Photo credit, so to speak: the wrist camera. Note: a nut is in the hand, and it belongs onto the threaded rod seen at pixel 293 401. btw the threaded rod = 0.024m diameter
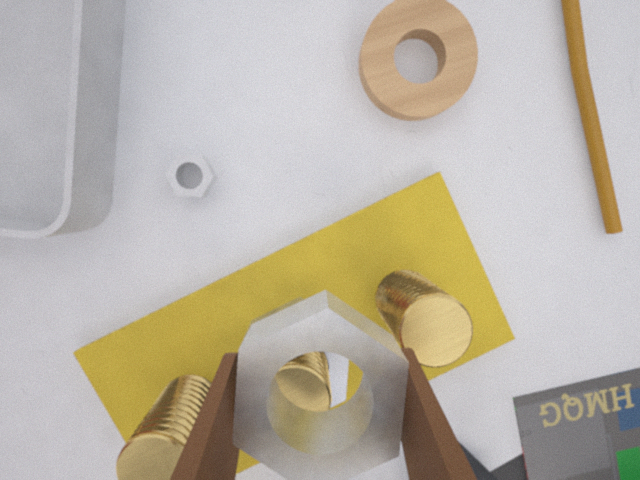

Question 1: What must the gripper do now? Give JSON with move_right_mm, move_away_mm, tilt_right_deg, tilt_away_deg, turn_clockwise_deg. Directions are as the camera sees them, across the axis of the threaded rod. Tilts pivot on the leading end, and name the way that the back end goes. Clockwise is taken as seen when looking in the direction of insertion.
{"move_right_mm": -7.4, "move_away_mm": 15.8, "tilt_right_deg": 1, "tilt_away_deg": 1, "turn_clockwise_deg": 0}
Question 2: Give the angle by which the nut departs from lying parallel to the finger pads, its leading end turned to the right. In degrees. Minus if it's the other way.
0
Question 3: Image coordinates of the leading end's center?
[319, 368]
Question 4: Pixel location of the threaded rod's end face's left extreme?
[258, 402]
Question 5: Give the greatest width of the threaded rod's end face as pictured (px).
71 px
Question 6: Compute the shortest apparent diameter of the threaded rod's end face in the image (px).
67 px
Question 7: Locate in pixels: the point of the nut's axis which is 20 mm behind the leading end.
[319, 402]
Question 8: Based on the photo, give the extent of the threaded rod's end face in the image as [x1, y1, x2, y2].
[258, 367, 329, 434]
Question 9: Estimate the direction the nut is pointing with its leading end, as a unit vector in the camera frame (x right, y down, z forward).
[-0.01, -0.09, 1.00]
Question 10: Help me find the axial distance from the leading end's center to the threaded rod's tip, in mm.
12.7 mm
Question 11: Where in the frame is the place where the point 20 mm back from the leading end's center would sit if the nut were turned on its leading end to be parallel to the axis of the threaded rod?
[322, 404]
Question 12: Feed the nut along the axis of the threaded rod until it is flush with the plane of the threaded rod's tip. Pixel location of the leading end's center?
[317, 351]
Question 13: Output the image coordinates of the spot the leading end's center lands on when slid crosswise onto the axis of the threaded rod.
[292, 423]
